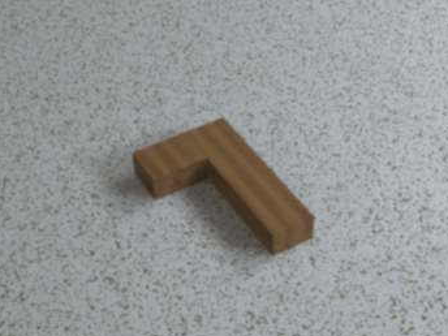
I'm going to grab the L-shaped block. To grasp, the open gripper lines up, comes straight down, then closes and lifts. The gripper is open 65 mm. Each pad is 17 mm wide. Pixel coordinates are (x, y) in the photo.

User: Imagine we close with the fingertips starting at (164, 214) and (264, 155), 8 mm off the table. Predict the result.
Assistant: It's held firmly, and lifts cleanly.
